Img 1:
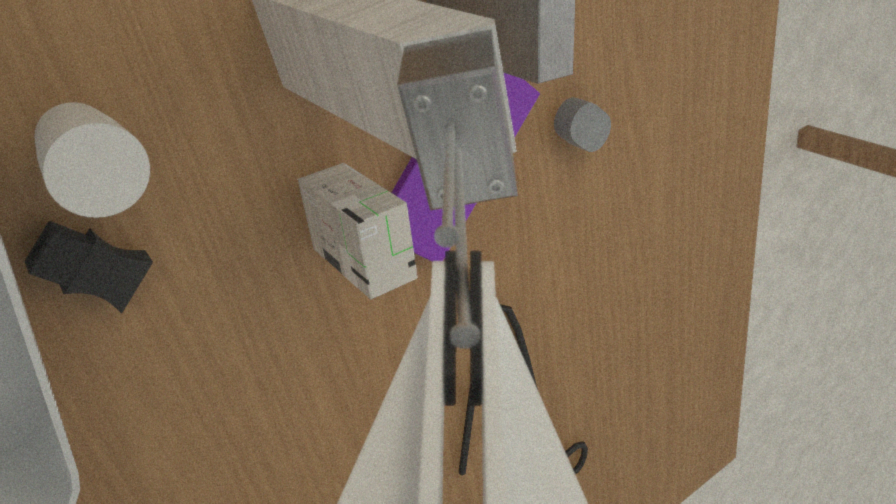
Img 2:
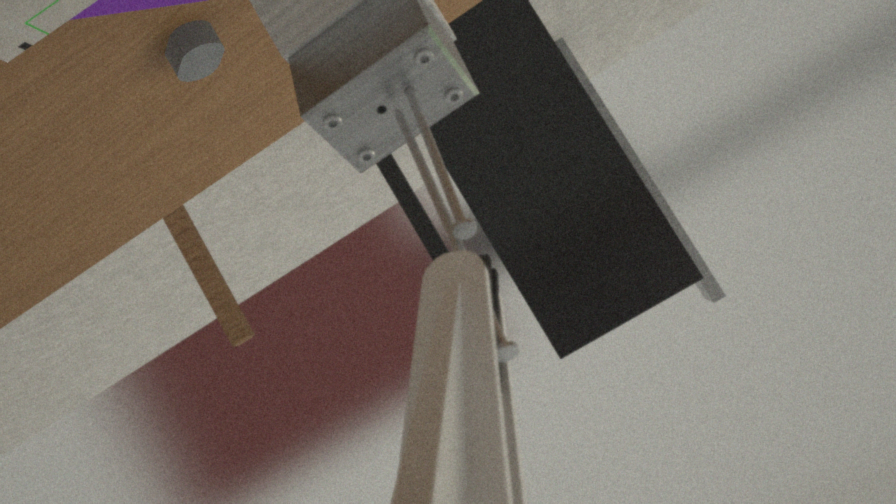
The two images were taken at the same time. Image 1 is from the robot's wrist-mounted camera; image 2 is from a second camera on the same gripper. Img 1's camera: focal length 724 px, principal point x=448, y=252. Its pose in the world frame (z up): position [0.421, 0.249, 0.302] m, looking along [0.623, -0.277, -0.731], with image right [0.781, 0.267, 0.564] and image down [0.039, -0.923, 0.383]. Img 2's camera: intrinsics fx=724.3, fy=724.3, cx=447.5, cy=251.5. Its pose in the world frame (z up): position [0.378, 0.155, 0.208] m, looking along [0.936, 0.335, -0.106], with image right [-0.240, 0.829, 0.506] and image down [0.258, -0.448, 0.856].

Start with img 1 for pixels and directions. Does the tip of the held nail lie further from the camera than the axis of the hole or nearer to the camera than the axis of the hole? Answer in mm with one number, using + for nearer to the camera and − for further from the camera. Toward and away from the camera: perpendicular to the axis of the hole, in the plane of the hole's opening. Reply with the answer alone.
3.6

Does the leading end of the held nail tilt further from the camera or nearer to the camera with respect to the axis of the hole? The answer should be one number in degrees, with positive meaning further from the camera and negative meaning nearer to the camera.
2

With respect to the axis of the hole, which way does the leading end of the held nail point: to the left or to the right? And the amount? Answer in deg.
left, 1°

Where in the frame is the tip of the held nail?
x=456, y=145

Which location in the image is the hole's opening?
x=457, y=154

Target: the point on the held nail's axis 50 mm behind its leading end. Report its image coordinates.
x=461, y=249

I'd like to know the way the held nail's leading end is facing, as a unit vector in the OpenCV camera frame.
[-0.01, -0.55, 0.83]

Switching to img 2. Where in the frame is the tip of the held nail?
x=395, y=107

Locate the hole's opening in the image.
x=381, y=109

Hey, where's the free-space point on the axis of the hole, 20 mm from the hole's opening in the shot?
x=398, y=158

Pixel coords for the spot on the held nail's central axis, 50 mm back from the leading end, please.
x=458, y=246

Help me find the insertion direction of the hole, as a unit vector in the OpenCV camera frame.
[-0.26, -0.71, 0.66]

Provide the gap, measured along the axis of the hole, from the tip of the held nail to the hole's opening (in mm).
1.7 mm

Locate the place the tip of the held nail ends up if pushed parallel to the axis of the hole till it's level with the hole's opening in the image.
x=394, y=103

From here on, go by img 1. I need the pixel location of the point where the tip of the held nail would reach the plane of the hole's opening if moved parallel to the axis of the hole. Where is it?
x=456, y=142

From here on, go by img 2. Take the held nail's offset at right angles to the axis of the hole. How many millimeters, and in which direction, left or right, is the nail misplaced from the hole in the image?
3.6 mm, right

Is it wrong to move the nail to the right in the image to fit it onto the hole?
Yes
